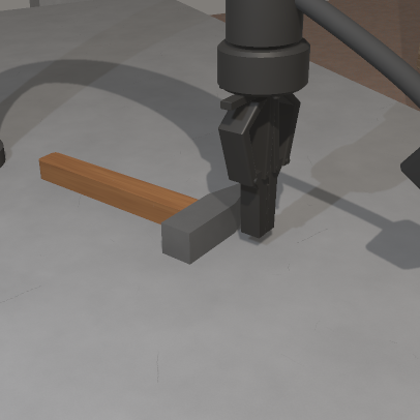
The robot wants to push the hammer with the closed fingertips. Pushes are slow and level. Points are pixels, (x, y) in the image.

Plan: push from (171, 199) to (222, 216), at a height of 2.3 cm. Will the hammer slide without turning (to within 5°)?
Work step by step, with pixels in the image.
In the image, it goes mostly right.
The center of mass is at (197, 217). Projected to the push's height, it's at (197, 207).
The push's line passes through the center of mass.
Pushing right, through the center of mass, slides it with almost no turn.
Answer: Yes
